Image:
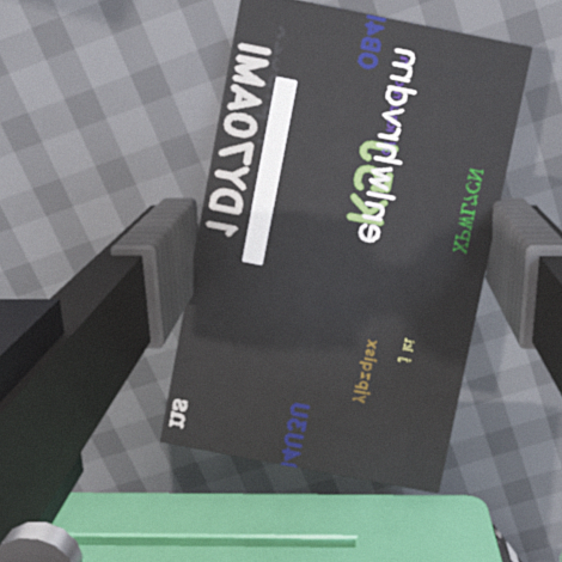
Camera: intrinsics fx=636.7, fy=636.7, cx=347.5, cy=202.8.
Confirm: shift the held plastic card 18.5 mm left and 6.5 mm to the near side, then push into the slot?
Not yet. Swing the held plastic card's back end 13° left and 10° to the near side, pivoting on its tip. Then make that move, and guide it straight in.
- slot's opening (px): [202, 540]
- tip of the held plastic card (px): [300, 467]
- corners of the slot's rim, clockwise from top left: [54, 534], [354, 537], [354, 546], [48, 543]
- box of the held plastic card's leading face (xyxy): [166, 441, 431, 492]
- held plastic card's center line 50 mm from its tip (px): [350, 211]
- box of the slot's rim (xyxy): [48, 534, 354, 546]
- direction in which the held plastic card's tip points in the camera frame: [-0.19, 0.98, 0.06]
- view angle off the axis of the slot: 48°
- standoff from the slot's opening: 7.6 mm
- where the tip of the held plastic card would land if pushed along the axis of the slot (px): [300, 501]
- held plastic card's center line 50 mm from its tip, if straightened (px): [293, 216]
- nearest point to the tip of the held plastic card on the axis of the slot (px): [199, 504]
